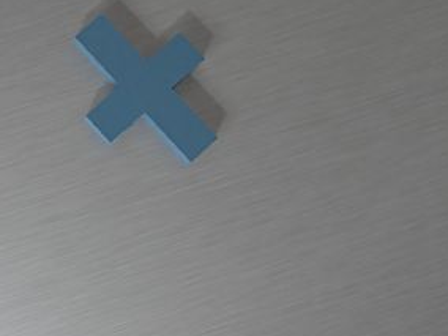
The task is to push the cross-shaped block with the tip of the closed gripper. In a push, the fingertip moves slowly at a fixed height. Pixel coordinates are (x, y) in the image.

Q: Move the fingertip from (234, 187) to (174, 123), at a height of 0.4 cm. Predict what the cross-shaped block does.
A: It slides along with almost no turn.
